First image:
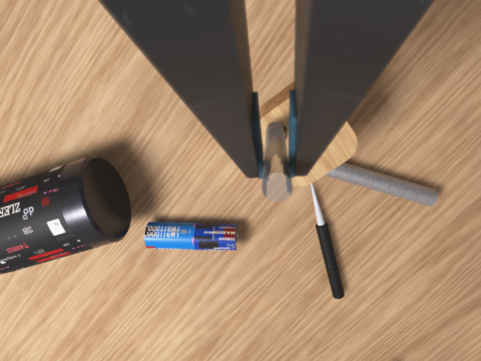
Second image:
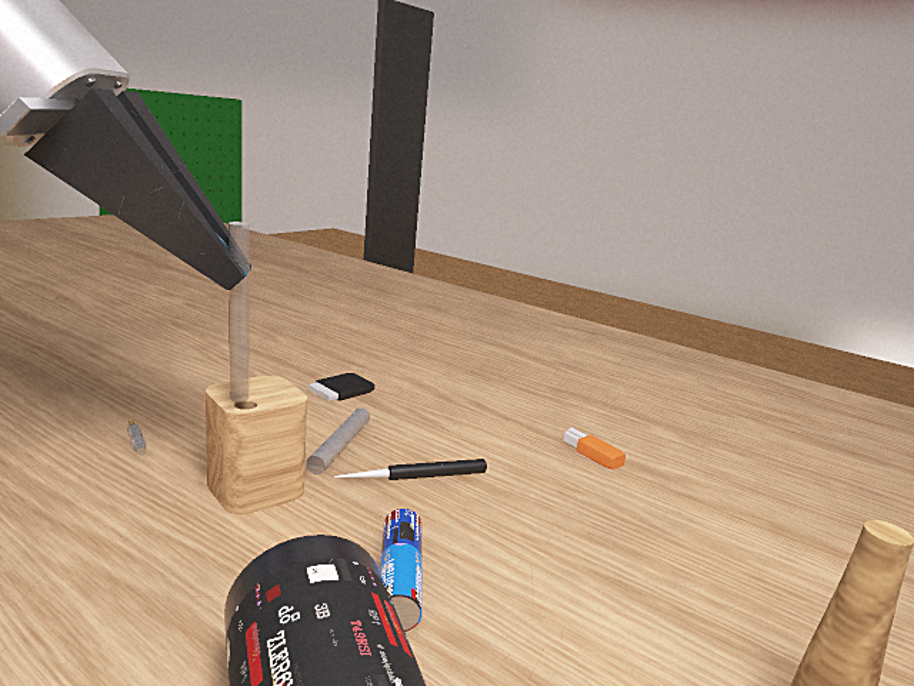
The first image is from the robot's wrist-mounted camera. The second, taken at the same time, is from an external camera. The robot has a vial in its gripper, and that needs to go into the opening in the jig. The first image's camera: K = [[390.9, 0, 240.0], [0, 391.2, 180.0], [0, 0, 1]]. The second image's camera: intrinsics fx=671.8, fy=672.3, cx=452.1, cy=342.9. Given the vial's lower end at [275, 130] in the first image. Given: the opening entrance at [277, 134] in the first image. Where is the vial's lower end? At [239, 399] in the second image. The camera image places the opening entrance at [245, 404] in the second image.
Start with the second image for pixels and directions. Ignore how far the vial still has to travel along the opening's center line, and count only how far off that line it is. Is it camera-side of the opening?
Yes.
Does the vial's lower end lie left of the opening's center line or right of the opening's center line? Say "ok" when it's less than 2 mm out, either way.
Left
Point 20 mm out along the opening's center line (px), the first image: [278, 142]
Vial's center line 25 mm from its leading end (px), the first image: [275, 139]
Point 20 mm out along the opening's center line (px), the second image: [245, 371]
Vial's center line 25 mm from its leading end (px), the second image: [239, 356]
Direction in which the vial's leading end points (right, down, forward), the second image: [-0.10, 0.94, 0.32]
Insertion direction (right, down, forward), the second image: [-0.10, 0.94, 0.32]
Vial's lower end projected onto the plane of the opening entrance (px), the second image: [239, 405]
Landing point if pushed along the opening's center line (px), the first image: [274, 128]
